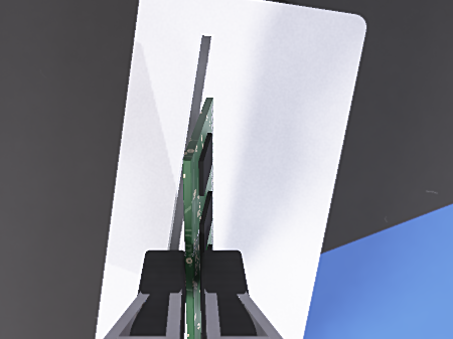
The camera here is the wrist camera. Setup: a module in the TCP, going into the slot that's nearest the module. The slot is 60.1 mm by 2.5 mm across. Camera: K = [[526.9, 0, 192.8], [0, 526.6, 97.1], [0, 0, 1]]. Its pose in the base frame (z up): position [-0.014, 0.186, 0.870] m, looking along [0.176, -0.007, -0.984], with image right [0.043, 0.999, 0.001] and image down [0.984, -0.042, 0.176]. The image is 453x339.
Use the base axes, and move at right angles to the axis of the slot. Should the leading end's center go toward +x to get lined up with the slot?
no
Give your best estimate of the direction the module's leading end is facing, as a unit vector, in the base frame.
[-0.18, 0.17, -0.97]
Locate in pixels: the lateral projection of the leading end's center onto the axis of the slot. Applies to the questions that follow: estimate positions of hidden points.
(188, 161)
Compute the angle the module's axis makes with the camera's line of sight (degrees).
33.5 degrees
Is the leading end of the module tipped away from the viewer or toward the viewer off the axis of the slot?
toward
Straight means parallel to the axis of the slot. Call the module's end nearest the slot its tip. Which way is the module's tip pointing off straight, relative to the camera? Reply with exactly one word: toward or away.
toward
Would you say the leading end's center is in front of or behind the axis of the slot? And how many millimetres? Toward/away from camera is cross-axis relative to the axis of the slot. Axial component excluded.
behind, 12.5 mm
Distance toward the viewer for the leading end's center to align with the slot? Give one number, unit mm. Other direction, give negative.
12.5
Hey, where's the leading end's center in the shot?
(210, 209)
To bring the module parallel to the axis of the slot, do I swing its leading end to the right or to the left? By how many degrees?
left, 9.5 degrees
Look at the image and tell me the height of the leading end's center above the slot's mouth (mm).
7.5 mm
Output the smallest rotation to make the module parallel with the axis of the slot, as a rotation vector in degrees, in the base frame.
[-10, -10, 0]
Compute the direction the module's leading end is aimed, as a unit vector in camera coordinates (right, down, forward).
[0.16, -0.35, 0.92]
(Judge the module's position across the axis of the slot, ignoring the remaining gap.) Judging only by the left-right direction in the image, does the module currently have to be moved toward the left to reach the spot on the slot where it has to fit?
Yes
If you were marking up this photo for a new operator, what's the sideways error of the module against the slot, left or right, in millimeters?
Right, 4.7 mm
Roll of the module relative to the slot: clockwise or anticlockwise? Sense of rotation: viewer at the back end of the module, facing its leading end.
anticlockwise
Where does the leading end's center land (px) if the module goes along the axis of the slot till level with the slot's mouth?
(209, 198)
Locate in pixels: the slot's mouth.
(189, 152)
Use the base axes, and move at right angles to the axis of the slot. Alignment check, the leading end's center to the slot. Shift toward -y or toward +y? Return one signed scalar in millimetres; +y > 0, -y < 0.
-4.7
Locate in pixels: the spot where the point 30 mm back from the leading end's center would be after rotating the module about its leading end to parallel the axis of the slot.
(215, 271)
